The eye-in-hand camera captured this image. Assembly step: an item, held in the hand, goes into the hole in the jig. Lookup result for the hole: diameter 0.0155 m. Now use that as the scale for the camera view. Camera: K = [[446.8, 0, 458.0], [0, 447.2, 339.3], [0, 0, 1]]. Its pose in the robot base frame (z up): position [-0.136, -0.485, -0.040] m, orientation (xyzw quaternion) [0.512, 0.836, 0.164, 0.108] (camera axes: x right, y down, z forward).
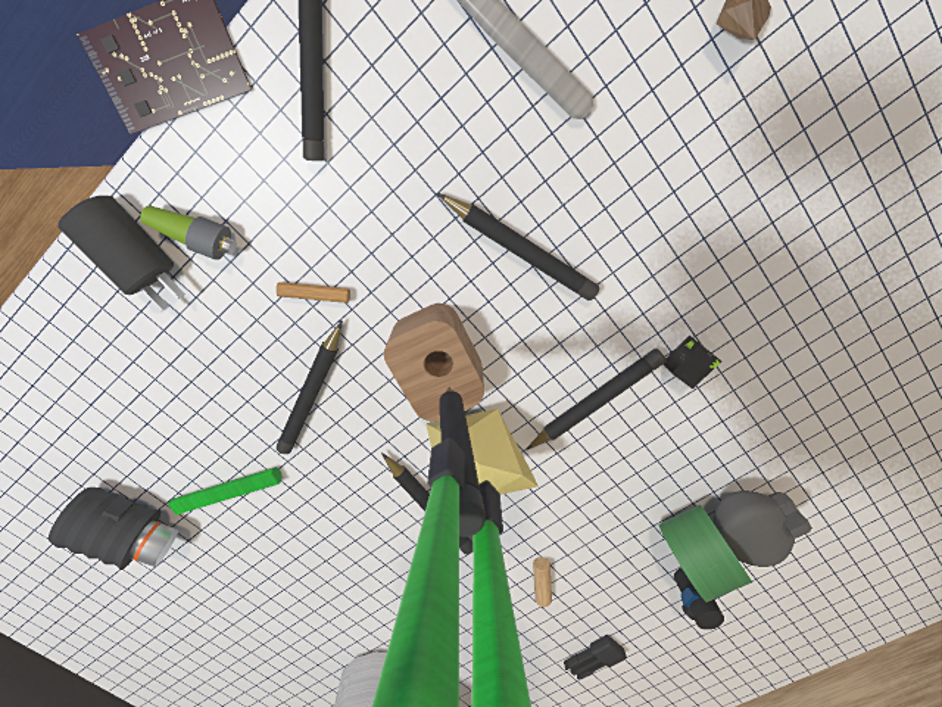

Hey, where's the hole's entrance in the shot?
(438,364)
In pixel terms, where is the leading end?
(449,387)
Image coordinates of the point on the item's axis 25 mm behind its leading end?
(451,407)
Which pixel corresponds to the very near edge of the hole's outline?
(439,351)
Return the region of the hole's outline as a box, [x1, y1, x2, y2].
[424, 351, 452, 377]
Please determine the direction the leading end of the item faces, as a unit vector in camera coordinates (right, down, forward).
[-0.06, -0.23, 0.97]
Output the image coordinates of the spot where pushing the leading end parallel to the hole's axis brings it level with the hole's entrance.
(450,362)
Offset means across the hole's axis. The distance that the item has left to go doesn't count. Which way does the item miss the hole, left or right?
right
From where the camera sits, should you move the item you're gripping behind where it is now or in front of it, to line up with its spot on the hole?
Behind
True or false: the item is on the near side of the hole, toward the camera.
True
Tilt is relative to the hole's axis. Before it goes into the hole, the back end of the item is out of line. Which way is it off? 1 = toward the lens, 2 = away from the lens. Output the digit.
1
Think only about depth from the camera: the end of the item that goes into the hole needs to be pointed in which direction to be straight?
Toward the camera
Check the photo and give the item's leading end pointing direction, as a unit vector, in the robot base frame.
[0.18, 0.01, -0.98]
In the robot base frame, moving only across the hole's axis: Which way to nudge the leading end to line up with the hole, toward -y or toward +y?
-y
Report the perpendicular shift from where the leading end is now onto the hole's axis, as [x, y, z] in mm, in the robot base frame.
[4.0, -5.3, 0.0]
